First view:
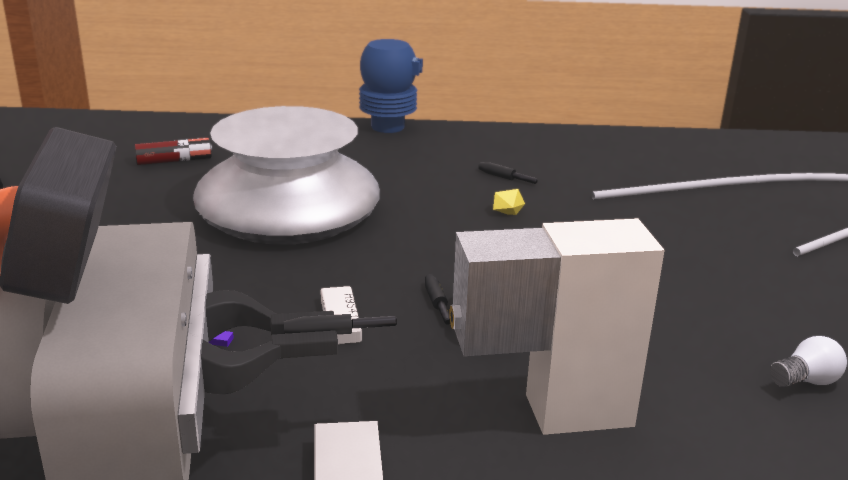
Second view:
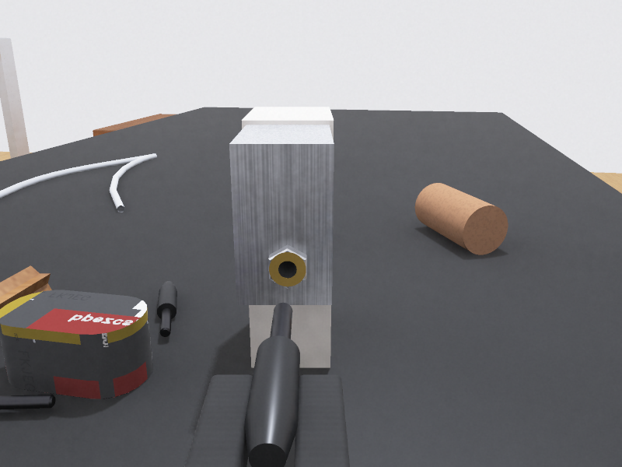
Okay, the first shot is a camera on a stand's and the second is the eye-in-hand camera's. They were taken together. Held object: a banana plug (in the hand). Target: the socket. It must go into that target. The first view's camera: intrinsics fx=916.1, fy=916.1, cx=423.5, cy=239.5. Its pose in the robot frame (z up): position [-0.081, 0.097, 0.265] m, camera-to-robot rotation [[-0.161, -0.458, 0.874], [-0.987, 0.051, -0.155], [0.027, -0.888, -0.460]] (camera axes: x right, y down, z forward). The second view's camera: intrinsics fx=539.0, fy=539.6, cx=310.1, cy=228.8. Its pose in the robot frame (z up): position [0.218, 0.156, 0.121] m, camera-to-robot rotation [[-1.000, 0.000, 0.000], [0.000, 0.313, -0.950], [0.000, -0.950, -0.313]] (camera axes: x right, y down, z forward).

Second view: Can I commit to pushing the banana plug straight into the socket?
Yes. It's lined up and straight, so guide it straight in.
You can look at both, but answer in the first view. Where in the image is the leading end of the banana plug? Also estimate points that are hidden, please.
[396, 320]
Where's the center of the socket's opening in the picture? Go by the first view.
[451, 317]
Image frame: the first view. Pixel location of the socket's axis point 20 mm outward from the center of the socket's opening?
[402, 320]
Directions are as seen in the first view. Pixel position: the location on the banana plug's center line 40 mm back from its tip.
[294, 327]
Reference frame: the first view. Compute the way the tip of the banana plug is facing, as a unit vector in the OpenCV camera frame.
[0.99, -0.05, 0.16]
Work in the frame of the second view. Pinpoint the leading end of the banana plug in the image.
[283, 309]
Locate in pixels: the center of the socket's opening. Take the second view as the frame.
[287, 269]
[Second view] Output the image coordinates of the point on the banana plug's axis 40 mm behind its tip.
[269, 437]
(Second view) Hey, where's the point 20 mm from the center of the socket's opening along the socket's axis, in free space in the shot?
[283, 305]
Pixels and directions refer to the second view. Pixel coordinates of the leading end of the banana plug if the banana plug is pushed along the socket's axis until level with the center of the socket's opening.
[287, 269]
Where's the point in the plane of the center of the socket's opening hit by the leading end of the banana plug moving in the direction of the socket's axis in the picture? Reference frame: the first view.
[451, 317]
